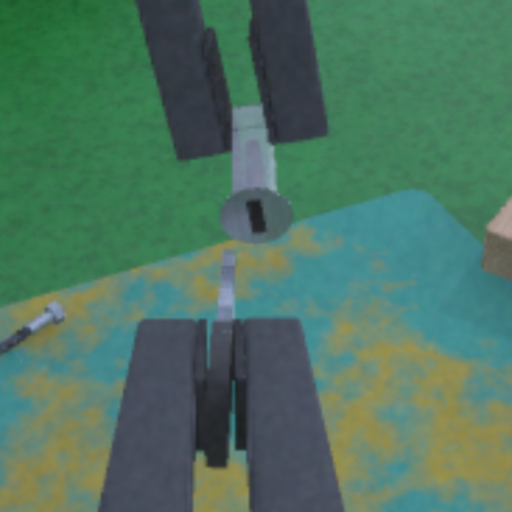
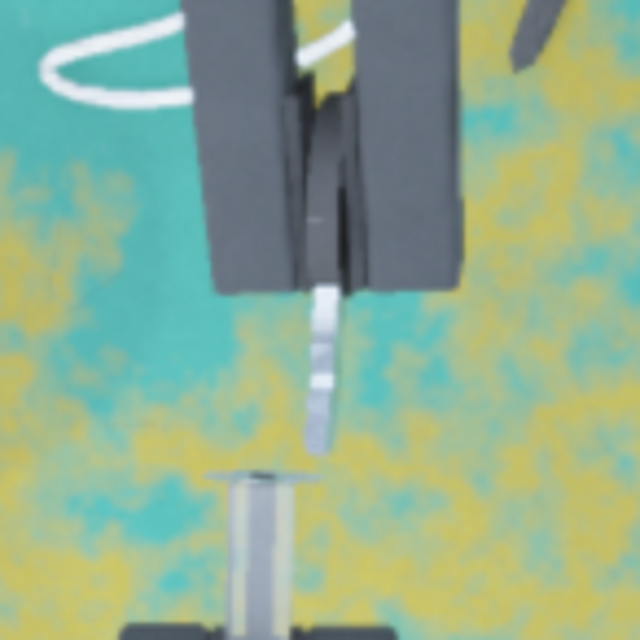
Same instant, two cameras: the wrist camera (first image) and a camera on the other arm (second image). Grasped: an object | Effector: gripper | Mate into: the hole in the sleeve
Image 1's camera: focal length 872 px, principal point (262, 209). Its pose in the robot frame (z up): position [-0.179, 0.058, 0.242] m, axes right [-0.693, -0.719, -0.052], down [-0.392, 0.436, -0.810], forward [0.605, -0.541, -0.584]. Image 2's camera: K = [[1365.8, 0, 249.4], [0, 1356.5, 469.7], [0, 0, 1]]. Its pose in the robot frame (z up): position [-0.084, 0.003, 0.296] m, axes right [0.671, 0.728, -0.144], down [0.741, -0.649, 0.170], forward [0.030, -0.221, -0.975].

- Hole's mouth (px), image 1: (256, 216)
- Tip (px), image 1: (229, 253)
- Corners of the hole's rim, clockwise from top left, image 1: (245, 200), (260, 198), (267, 232), (252, 234)
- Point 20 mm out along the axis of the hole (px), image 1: (258, 293)
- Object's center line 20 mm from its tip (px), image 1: (223, 340)
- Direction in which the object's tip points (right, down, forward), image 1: [0.03, -0.73, 0.68]
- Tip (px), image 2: (318, 454)
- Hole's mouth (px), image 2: (262, 476)
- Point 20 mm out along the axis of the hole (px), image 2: (265, 300)
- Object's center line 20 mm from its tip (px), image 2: (332, 286)
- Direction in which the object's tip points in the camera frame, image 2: [-0.09, 1.00, -0.02]
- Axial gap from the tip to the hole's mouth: 2.2 mm
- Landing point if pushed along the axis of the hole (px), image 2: (317, 472)
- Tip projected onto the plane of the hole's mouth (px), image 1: (229, 245)
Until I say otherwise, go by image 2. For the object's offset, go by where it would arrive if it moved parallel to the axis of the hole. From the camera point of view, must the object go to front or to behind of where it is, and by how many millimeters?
To front, 6.5 mm
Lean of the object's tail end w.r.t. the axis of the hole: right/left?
Right
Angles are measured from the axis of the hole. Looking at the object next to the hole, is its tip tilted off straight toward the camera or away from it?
Its tip is tilted off toward the camera.
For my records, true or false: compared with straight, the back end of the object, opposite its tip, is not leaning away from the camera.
False
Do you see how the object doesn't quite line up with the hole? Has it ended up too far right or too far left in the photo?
It's ended up too far right.
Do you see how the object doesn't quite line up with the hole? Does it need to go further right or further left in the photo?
It needs to go further left.
